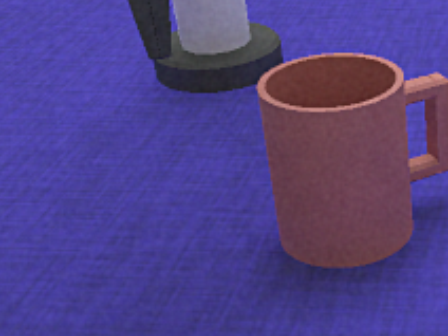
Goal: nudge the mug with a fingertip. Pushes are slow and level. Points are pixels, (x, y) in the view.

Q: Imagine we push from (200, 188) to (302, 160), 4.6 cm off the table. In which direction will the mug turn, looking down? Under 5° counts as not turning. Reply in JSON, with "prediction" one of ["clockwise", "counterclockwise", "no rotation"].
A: {"prediction": "no rotation"}
